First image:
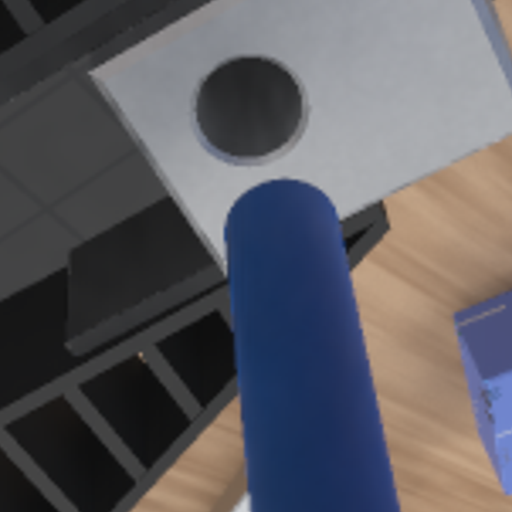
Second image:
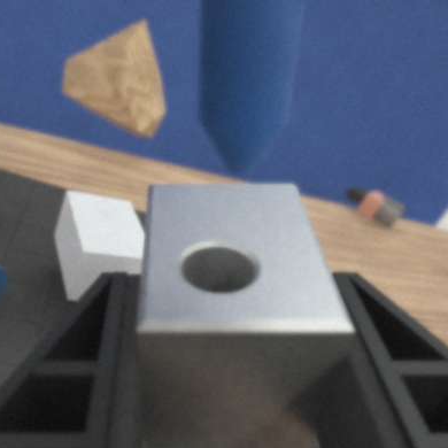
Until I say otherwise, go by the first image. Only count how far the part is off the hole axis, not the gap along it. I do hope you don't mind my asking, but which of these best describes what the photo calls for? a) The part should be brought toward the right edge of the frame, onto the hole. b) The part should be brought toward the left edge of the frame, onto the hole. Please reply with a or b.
b
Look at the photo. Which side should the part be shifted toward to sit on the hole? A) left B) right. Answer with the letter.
A
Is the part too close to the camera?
No.
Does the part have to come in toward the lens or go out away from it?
in
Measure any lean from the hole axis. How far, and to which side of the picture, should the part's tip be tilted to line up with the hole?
2° to the right
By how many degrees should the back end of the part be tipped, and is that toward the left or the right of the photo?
2°, toward the left.
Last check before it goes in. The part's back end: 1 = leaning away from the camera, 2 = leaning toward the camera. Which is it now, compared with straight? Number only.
2
